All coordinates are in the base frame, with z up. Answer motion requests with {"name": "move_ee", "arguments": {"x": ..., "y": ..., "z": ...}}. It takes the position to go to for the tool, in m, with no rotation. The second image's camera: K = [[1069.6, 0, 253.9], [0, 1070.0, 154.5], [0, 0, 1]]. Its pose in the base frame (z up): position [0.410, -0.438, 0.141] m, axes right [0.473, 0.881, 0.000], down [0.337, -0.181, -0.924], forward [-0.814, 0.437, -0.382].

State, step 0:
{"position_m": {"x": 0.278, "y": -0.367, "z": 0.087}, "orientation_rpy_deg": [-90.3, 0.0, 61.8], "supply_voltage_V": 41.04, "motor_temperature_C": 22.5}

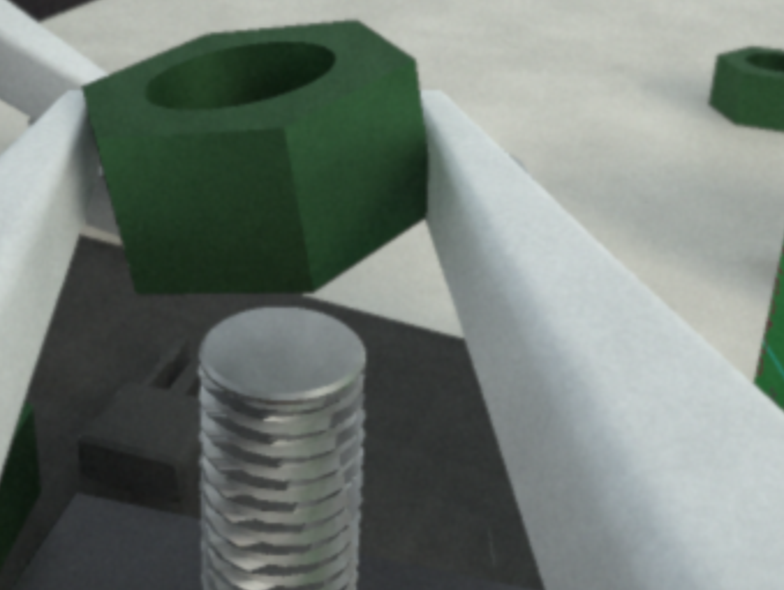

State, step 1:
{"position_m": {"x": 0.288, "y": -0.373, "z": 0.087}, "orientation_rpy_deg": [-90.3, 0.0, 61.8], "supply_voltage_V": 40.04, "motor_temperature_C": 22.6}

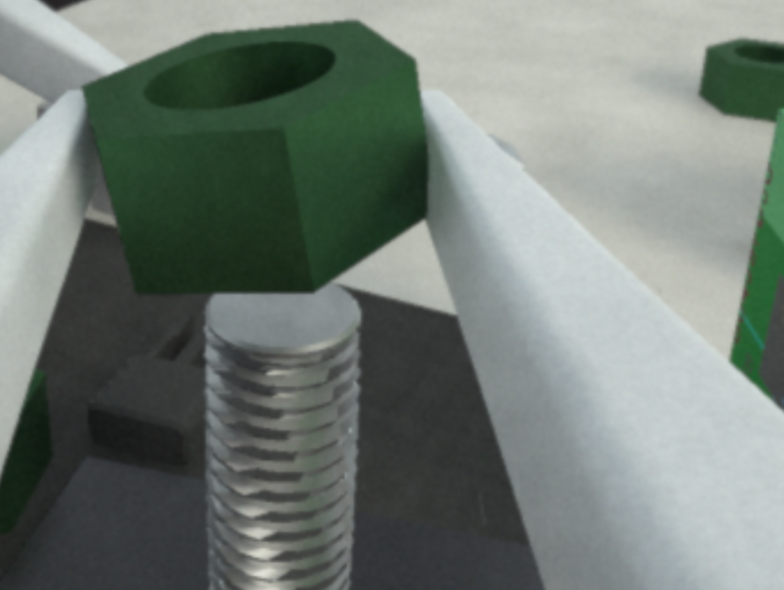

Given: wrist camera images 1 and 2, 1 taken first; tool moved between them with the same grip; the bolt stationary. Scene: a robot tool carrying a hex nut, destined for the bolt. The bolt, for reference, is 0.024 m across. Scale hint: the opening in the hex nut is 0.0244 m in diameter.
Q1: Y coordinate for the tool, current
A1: -0.373 m
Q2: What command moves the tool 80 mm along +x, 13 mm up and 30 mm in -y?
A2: {"name": "move_ee", "arguments": {"x": 0.368, "y": -0.403, "z": 0.100}}
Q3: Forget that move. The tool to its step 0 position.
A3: {"name": "move_ee", "arguments": {"x": 0.278, "y": -0.367, "z": 0.087}}
